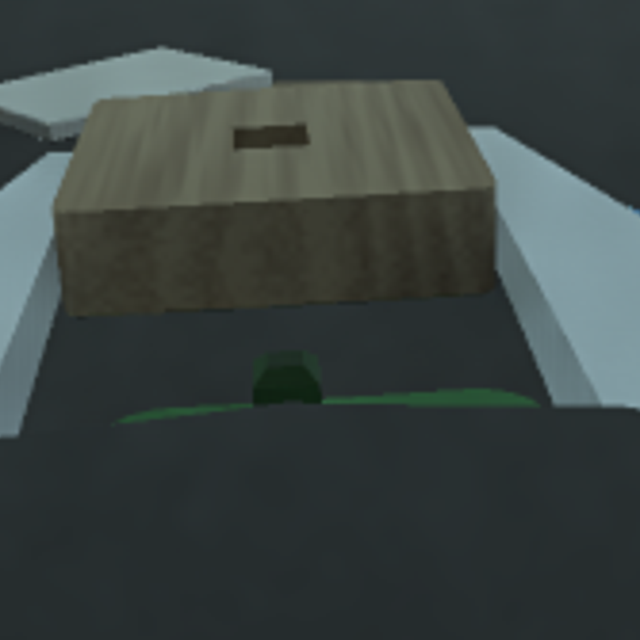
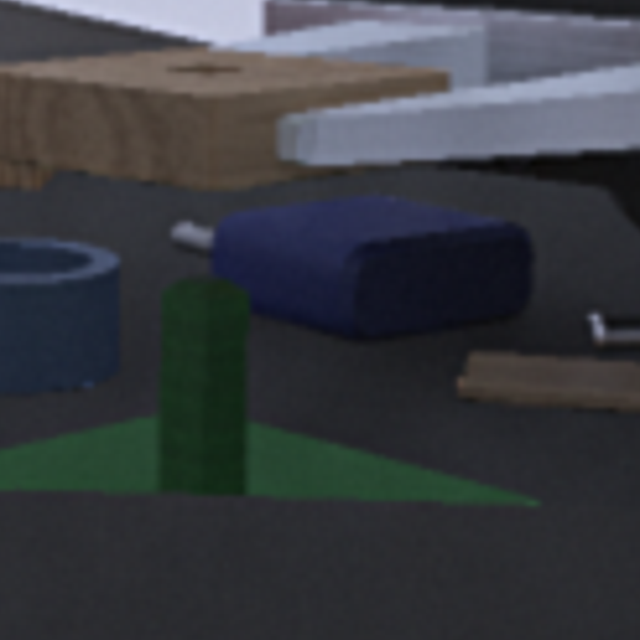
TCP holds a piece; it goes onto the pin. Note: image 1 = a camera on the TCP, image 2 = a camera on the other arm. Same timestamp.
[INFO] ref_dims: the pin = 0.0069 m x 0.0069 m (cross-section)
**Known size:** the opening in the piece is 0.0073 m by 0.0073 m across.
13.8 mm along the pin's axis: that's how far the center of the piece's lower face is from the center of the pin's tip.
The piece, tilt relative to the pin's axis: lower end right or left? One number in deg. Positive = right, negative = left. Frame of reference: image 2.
0
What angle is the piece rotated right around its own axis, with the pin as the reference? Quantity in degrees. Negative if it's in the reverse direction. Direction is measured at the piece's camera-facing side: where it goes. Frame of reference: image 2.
1
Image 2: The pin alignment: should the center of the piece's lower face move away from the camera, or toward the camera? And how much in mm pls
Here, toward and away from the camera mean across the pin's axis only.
0 mm
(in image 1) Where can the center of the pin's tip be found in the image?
[284, 358]
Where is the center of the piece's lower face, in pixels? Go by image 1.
[276, 231]
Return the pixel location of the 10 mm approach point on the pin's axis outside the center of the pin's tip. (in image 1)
[278, 267]
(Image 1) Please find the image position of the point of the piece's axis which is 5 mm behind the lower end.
[273, 183]
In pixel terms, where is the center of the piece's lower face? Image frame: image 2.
[205, 157]
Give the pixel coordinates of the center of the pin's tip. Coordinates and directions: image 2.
[204, 278]
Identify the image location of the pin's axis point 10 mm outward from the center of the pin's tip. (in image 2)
[205, 190]
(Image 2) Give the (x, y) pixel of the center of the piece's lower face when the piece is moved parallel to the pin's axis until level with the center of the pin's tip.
[204, 278]
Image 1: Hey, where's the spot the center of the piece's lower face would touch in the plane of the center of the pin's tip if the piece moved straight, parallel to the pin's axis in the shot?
[285, 358]
